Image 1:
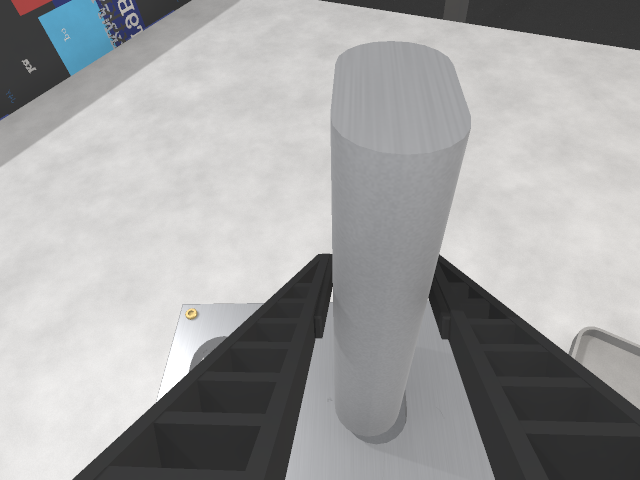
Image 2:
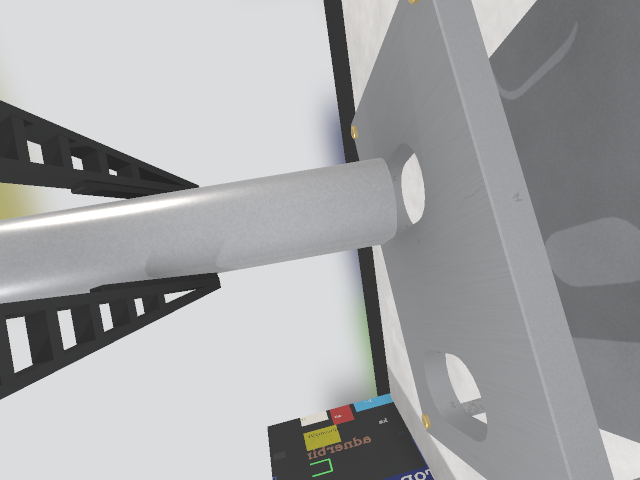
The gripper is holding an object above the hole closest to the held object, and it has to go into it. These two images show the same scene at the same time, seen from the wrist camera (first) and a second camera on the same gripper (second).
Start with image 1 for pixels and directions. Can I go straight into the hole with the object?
No. Tilt the object's tail end 2.3° left and 4.9° towards the camera, pivoting on its tip. Move the object 2.7 mm right. Then push it straight in.

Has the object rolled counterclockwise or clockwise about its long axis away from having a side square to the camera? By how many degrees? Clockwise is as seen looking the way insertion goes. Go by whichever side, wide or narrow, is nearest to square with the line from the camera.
Counterclockwise, 5.9°
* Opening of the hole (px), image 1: [373, 385]
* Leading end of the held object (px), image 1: [366, 378]
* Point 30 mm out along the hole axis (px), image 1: [375, 349]
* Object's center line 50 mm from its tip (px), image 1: [375, 293]
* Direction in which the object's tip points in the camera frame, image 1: [0.01, 0.69, 0.72]
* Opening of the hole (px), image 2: [399, 192]
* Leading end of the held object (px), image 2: [380, 204]
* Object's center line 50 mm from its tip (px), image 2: [215, 232]
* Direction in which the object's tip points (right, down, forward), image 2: [0.98, -0.17, 0.06]
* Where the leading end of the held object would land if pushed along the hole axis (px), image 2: [401, 200]
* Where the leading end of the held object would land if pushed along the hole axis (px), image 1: [366, 384]
